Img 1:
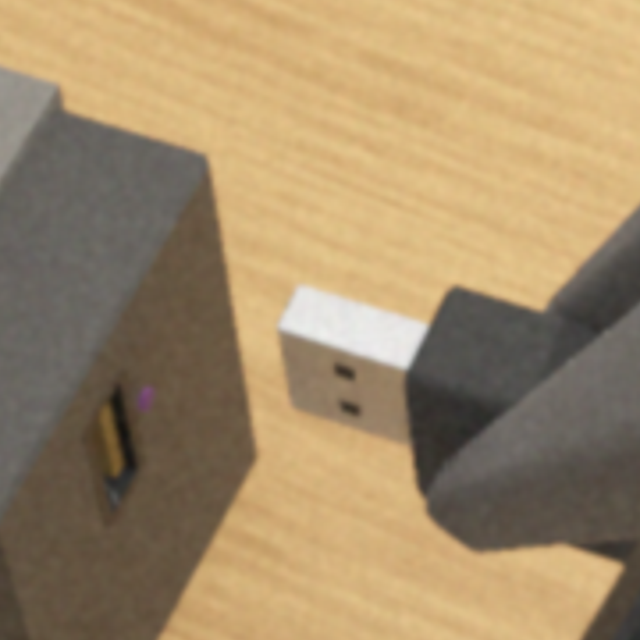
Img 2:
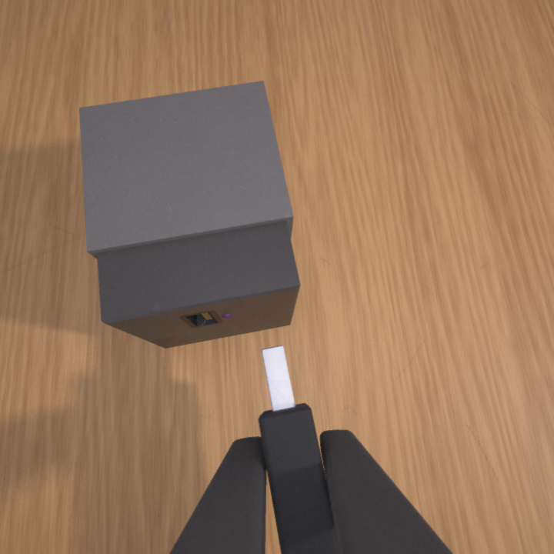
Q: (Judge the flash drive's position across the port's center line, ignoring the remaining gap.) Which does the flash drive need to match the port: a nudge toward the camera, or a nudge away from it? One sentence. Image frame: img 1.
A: It needs a nudge toward the camera.
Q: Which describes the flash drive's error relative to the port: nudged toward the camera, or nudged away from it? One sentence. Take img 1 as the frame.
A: It's nudged away from the camera.
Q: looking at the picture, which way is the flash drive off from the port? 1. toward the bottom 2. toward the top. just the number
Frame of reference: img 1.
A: 2
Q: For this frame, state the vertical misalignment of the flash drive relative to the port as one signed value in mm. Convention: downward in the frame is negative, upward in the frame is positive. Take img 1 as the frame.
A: +12 mm
